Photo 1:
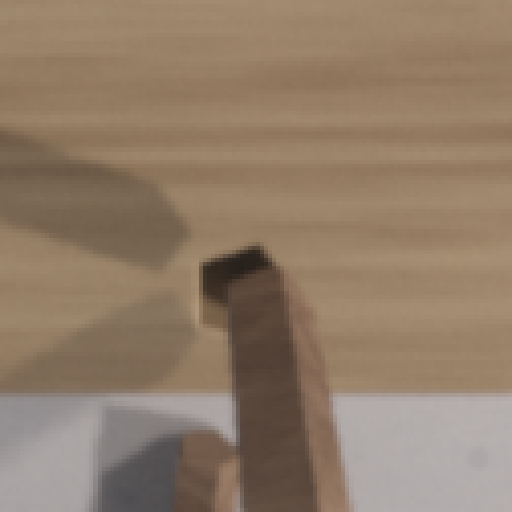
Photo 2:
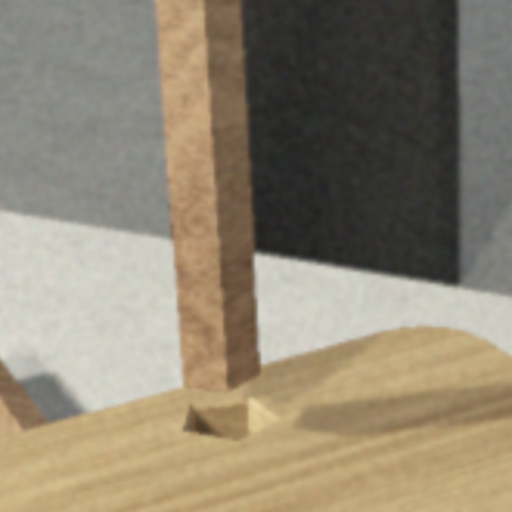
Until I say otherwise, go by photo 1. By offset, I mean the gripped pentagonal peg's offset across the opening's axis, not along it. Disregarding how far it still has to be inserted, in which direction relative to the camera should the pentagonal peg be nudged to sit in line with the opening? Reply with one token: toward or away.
away
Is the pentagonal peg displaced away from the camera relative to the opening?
No
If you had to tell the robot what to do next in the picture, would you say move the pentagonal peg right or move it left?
I'd say move it left.
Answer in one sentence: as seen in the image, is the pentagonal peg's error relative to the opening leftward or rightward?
Its error is rightward.
